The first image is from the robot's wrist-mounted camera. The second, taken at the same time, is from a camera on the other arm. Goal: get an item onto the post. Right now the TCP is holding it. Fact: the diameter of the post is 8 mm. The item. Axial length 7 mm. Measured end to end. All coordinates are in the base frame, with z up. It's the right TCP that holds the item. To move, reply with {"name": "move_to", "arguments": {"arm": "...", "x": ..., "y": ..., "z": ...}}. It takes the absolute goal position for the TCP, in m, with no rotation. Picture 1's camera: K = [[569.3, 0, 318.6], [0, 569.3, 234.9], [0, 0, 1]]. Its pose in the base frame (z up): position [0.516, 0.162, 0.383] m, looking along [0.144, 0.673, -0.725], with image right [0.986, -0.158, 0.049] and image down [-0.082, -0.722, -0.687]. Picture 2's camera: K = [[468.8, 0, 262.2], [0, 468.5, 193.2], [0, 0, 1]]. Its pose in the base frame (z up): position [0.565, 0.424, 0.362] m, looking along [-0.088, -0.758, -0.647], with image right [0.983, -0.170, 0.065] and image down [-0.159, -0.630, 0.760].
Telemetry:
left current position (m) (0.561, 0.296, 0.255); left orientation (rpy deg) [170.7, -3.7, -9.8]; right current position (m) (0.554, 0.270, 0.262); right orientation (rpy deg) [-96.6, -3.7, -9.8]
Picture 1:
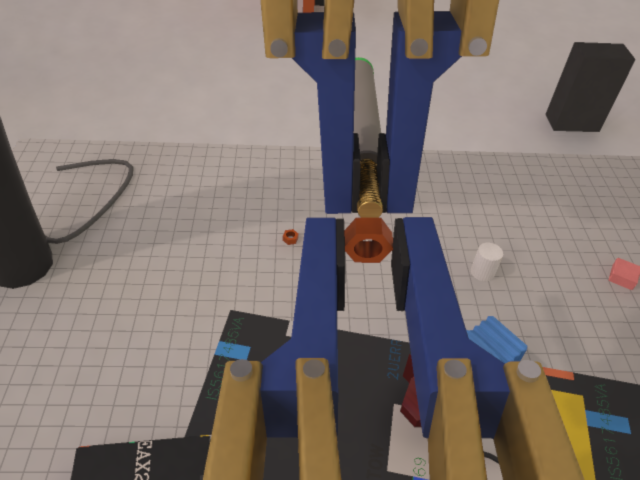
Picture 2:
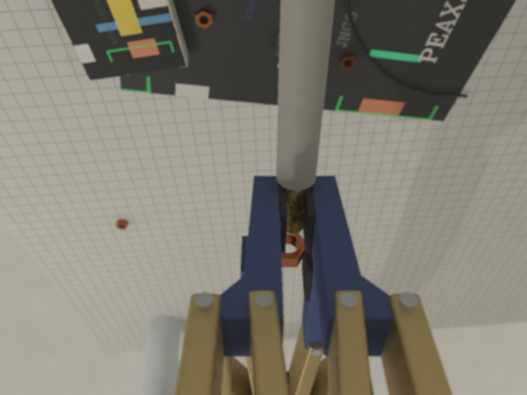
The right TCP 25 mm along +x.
{"name": "move_to", "arguments": {"arm": "right", "x": 0.579, "y": 0.270, "z": 0.262}}
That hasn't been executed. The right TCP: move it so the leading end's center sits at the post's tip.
{"name": "move_to", "arguments": {"arm": "right", "x": 0.557, "y": 0.279, "z": 0.261}}
